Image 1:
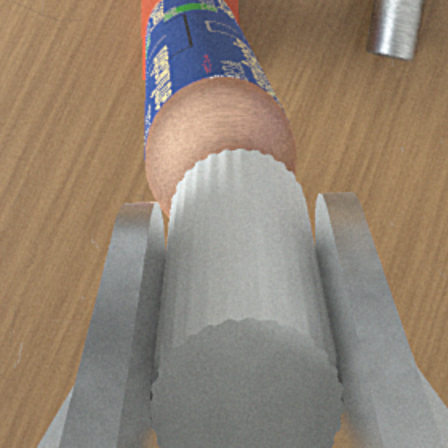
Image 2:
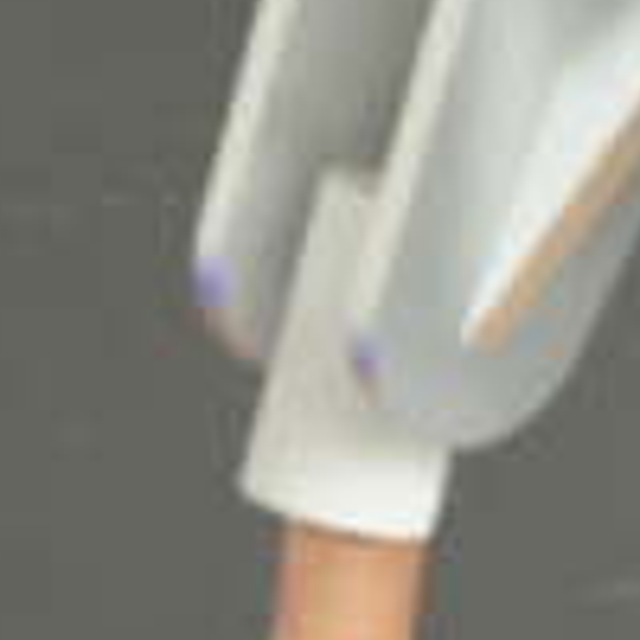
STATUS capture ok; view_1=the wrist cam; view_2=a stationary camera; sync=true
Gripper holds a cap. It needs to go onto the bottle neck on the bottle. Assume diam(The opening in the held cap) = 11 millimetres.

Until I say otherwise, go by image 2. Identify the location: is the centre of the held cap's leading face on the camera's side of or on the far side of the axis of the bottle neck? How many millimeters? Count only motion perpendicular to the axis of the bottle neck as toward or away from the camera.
camera's side, 1.7 mm
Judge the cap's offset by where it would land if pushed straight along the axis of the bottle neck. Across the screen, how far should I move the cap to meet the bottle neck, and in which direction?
1.7 mm to the right
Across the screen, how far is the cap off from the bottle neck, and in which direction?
1.7 mm to the left
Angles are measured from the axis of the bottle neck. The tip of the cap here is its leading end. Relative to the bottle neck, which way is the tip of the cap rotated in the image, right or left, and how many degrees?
Left, 8 degrees
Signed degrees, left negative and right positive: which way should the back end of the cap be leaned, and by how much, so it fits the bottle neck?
-8°
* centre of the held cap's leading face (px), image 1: [238, 212]
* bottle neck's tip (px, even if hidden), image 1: [238, 227]
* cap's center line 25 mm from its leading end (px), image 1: [246, 396]
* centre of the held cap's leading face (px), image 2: [335, 506]
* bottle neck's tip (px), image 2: [356, 523]
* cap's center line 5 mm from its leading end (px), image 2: [351, 447]
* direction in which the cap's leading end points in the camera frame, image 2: [-0.28, 0.95, 0.09]
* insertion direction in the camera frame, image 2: [-0.15, 0.98, 0.12]
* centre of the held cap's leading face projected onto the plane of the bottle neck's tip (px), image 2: [333, 526]
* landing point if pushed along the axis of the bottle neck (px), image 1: [237, 206]
